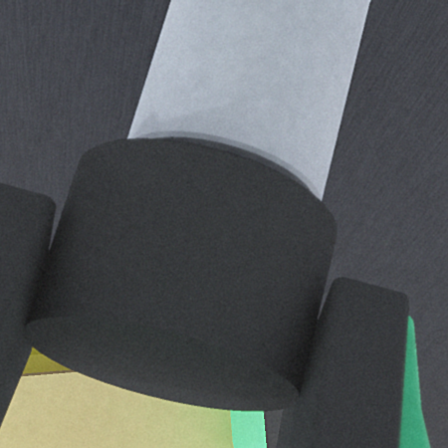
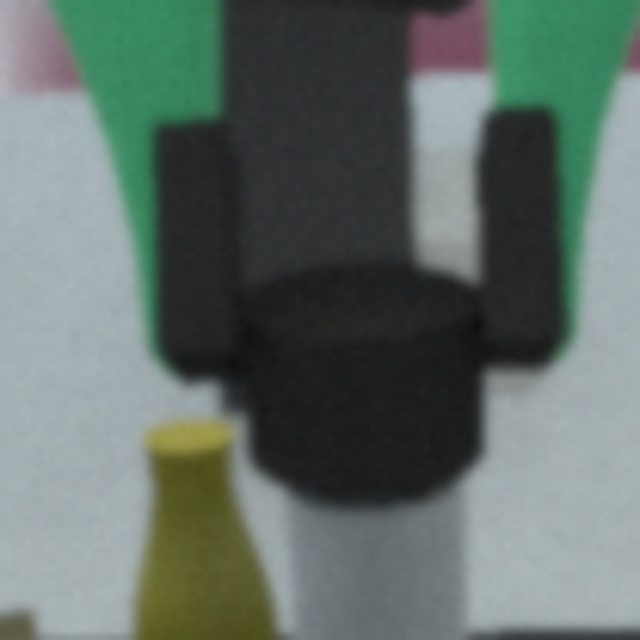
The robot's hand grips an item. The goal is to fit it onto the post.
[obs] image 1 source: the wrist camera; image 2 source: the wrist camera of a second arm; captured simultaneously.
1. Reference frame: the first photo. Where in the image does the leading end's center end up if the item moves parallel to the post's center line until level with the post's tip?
(216, 179)

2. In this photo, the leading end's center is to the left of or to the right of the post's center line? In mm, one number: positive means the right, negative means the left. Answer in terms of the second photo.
-1

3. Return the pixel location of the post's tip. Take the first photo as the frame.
(222, 184)

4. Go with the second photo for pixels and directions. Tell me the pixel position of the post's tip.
(374, 474)

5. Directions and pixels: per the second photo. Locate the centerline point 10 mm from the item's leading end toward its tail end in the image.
(362, 341)

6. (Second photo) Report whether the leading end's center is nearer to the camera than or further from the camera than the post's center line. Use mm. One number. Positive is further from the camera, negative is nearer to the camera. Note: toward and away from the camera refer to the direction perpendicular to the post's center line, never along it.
1

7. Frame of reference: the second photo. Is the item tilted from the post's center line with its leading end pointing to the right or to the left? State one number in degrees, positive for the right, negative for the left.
0

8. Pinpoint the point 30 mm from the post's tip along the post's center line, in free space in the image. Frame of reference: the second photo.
(361, 129)

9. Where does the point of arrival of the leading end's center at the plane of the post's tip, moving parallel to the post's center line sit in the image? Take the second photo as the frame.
(368, 471)

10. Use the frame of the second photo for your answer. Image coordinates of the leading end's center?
(367, 451)

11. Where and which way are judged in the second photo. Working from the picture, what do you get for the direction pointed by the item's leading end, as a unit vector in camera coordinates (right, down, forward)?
[0.01, 0.85, 0.53]

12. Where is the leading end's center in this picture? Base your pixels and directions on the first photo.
(210, 201)

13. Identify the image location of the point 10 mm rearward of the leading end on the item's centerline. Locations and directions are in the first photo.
(176, 321)
